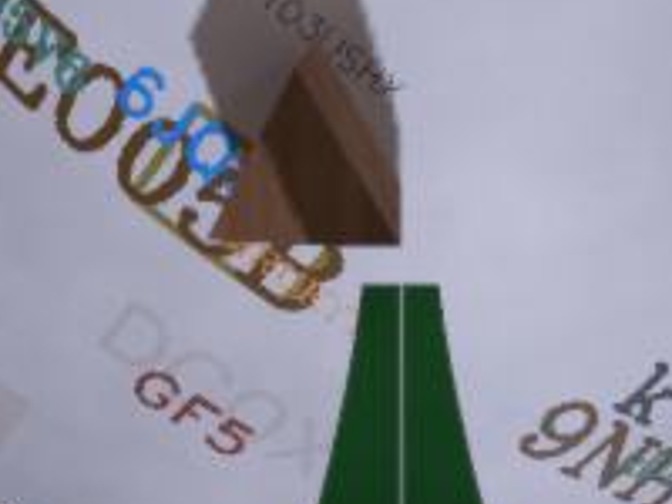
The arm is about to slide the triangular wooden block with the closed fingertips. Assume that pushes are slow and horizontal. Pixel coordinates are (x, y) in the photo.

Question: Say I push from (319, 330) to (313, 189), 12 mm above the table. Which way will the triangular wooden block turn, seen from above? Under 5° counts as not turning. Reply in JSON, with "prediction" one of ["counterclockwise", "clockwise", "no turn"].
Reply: {"prediction": "no turn"}

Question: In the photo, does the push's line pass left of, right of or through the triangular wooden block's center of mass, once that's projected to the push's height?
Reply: Through it

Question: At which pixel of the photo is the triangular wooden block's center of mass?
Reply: (310, 160)

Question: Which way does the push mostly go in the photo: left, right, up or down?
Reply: up
